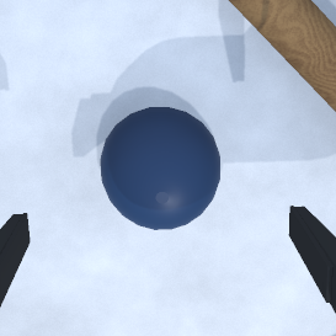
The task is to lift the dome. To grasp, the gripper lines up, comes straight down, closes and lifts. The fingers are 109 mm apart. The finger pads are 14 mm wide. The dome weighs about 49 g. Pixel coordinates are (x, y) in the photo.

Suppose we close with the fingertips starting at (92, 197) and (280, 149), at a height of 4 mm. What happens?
It's held firmly, and lifts cleanly.
